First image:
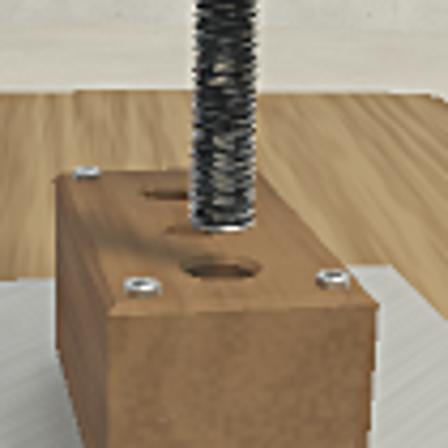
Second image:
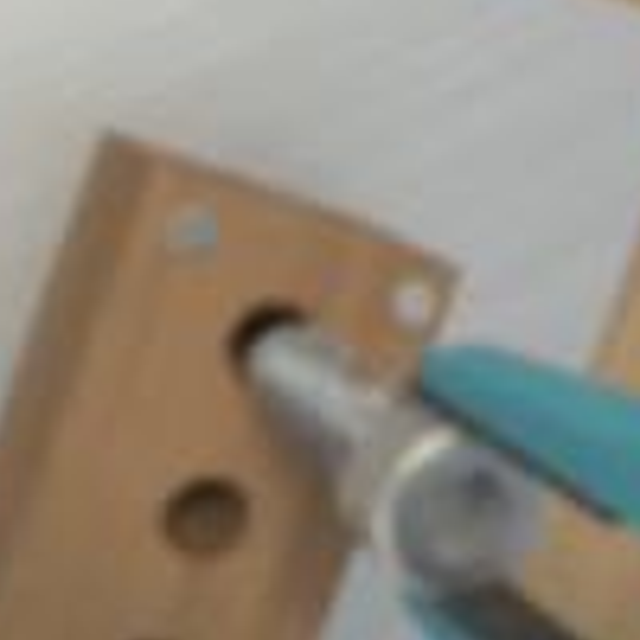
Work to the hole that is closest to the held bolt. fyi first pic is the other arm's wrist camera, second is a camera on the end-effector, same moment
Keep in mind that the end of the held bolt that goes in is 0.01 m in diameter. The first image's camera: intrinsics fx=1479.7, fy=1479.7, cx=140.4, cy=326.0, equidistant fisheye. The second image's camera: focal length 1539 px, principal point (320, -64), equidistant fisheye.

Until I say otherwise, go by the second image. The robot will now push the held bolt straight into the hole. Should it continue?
Yes. It's lined up and straight, so slide it straight in.
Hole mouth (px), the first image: (220, 266)
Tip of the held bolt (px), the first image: (220, 224)
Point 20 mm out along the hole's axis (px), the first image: (223, 137)
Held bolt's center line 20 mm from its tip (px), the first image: (224, 93)
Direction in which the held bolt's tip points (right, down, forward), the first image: [-0.01, 0.94, 0.35]
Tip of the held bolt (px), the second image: (293, 366)
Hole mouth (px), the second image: (274, 351)
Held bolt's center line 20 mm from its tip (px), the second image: (352, 419)
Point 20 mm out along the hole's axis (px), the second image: (329, 400)
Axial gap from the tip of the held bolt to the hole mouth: 7 mm
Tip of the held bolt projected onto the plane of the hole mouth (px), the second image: (275, 351)
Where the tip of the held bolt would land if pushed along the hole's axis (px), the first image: (219, 267)
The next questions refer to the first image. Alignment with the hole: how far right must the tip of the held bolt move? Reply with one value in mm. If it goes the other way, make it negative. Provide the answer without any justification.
0
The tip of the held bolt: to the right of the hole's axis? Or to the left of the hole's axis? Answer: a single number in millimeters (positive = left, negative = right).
0
